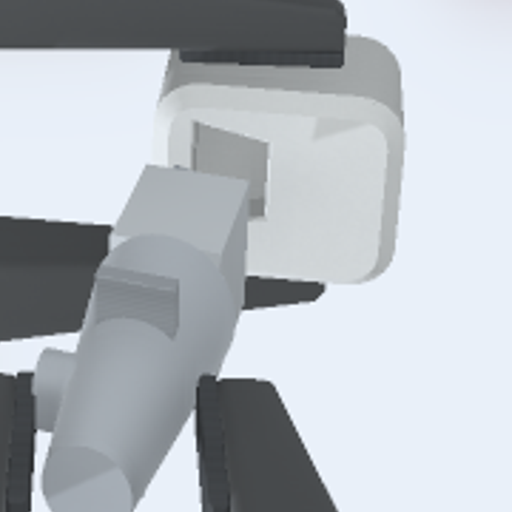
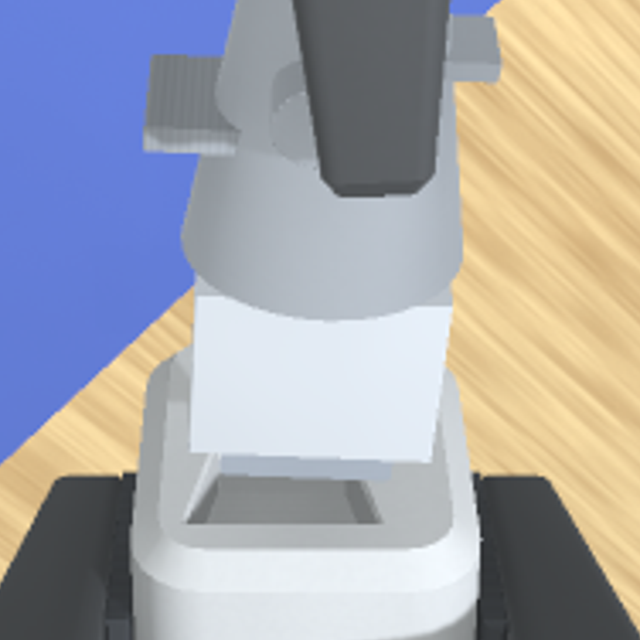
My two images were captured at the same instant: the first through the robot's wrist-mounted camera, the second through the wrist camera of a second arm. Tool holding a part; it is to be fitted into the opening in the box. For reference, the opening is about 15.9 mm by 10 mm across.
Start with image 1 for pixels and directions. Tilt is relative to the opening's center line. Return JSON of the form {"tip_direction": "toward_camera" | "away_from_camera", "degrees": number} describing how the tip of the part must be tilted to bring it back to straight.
{"tip_direction": "away_from_camera", "degrees": 4}

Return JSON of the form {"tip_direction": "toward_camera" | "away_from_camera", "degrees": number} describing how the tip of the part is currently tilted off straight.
{"tip_direction": "toward_camera", "degrees": 4}

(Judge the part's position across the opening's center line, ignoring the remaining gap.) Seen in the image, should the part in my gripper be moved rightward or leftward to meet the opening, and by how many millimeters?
Rightward, 2.5 mm

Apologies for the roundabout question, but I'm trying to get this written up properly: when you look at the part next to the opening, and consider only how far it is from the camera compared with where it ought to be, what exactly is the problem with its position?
It's too far from the camera

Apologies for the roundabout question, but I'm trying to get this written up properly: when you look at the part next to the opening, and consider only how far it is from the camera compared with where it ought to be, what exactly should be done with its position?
Move it closer to the camera

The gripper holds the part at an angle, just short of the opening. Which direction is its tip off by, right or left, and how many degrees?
Right, 8 degrees

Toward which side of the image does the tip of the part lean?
Right

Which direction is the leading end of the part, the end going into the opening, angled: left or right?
right
